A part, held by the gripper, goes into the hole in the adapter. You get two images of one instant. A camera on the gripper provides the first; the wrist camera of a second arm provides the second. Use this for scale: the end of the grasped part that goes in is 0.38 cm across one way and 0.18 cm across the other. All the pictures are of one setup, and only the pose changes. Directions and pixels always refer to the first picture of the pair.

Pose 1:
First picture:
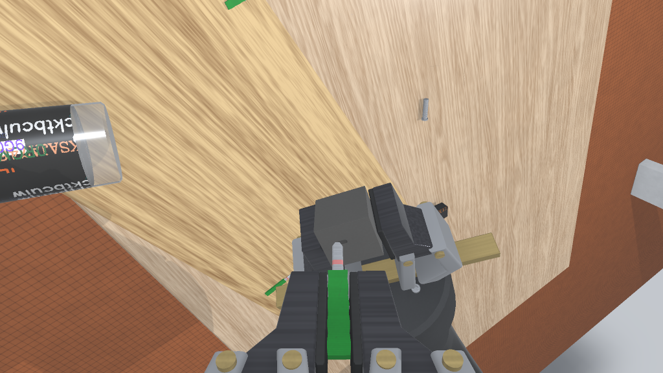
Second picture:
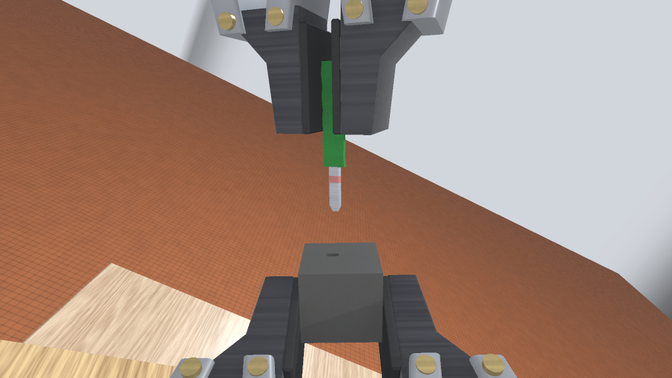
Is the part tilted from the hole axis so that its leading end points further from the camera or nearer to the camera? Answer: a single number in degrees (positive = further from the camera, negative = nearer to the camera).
0.0

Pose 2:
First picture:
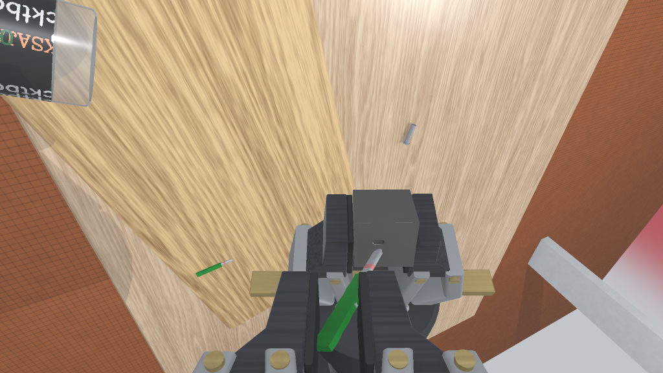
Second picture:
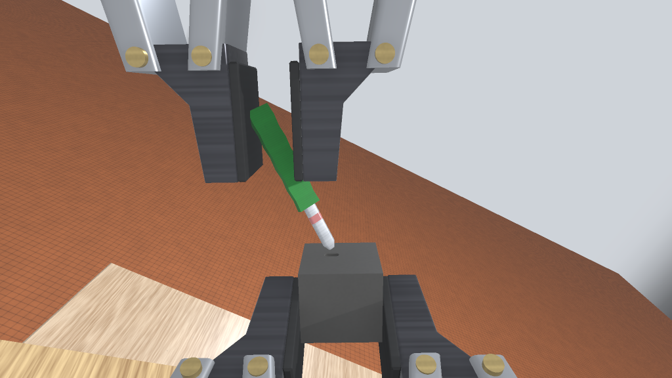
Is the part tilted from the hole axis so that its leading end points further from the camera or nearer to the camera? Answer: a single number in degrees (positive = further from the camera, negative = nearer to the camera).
6.2

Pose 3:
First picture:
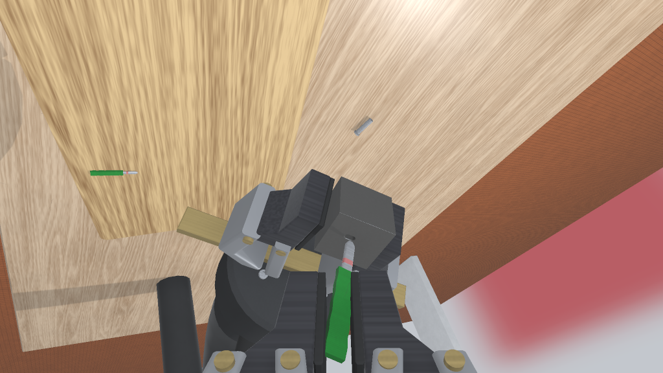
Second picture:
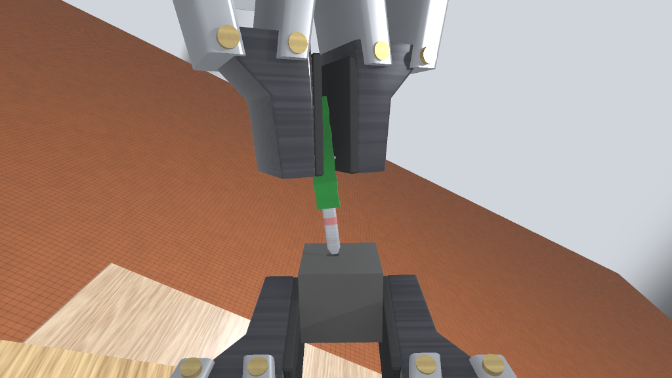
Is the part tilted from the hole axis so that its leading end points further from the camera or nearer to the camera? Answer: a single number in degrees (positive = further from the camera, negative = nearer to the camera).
2.2

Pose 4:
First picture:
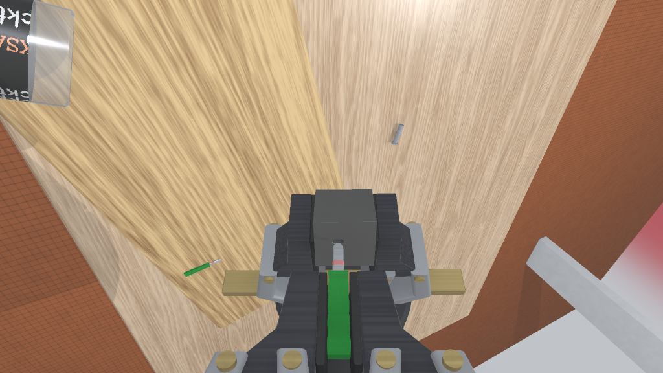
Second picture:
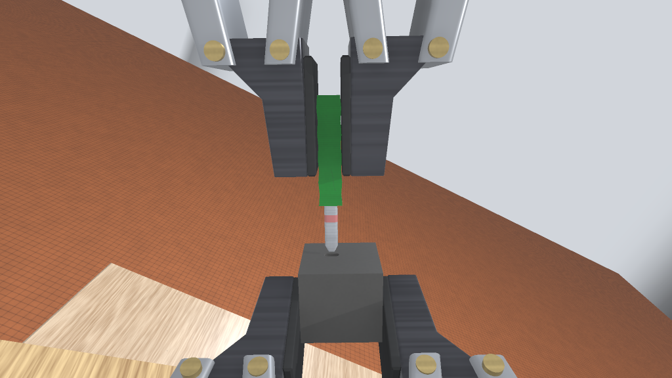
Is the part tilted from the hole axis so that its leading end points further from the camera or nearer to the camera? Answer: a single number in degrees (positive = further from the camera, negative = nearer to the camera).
0.0

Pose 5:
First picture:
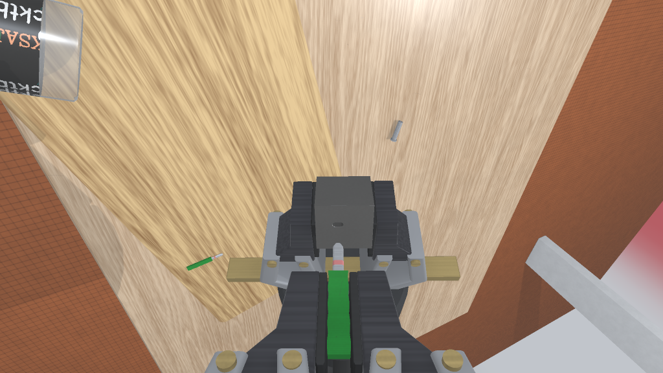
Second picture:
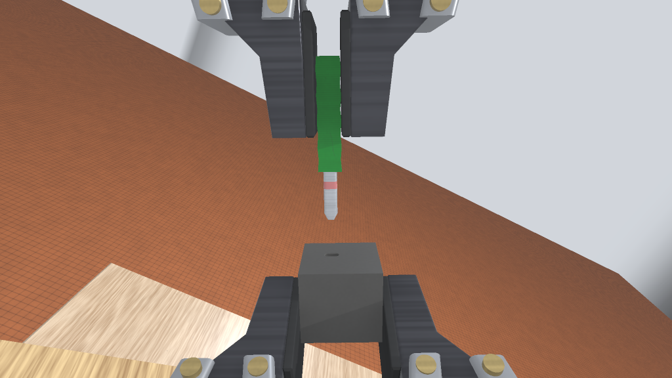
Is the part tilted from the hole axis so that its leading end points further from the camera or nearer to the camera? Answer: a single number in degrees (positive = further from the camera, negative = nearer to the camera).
0.0
